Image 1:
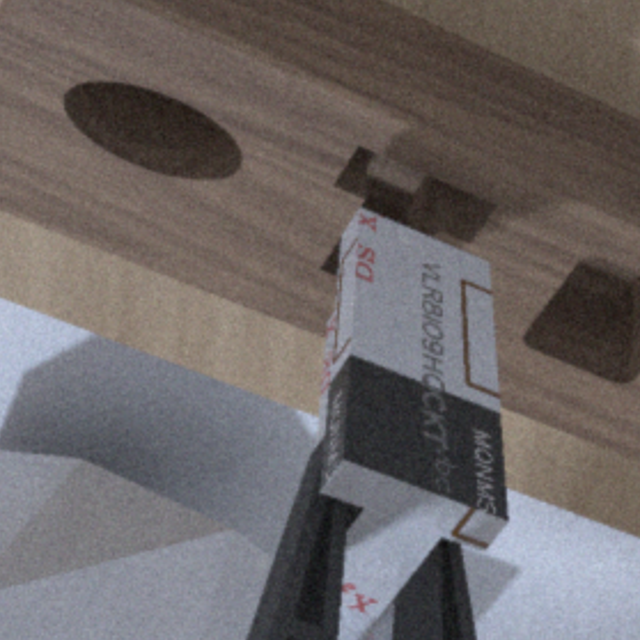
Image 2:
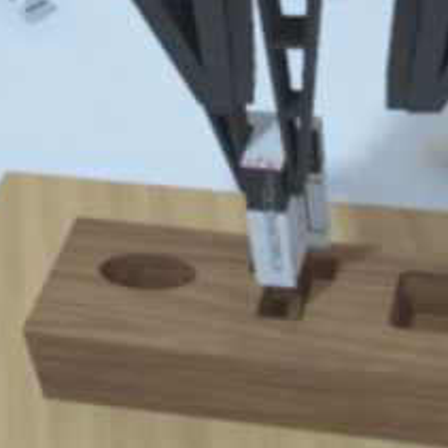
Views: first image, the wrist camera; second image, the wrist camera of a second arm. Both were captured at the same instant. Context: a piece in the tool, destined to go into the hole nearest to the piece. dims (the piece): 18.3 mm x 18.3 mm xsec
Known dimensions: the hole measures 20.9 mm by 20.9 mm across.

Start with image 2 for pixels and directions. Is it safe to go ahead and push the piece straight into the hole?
Yes. It's lined up and straight, so slide it straight in.
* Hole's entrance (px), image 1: (391, 231)
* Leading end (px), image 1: (390, 285)
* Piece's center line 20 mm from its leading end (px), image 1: (386, 420)
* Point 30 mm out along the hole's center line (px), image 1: (386, 423)
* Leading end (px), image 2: (284, 257)
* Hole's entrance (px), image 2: (287, 286)
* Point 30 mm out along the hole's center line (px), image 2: (276, 191)
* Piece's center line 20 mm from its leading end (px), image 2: (276, 192)
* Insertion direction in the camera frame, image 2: [0.05, 0.70, 0.72]
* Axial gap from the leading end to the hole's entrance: 10 mm
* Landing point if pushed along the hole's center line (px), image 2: (288, 286)
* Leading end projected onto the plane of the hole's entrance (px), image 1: (391, 231)
